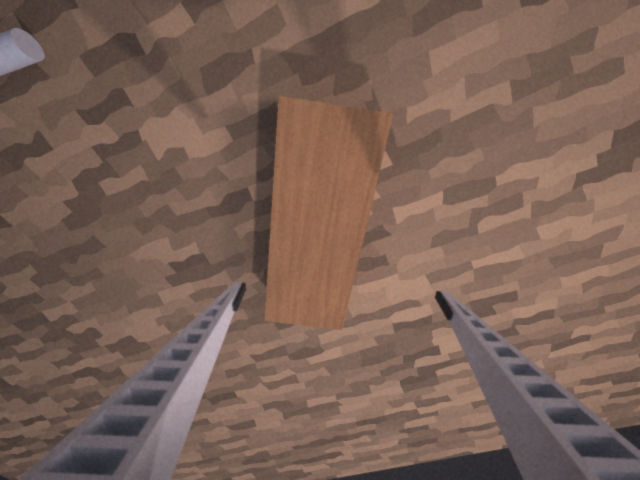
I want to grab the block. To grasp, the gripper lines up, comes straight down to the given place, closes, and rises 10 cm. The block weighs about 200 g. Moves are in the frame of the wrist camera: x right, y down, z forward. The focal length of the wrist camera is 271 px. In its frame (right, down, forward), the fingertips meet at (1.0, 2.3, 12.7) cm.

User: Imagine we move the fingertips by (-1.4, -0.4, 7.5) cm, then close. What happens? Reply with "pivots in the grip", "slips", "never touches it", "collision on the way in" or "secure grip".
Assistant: secure grip

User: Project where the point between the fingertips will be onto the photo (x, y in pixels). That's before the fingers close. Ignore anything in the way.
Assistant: (314, 265)

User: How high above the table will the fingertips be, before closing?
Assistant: 2.4 cm

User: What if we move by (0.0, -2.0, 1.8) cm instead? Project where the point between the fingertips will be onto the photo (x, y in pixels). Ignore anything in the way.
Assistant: (338, 246)

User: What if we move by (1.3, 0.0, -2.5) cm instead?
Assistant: (380, 301)

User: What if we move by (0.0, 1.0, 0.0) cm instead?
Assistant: (340, 311)

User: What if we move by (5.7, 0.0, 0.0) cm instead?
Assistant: (461, 289)
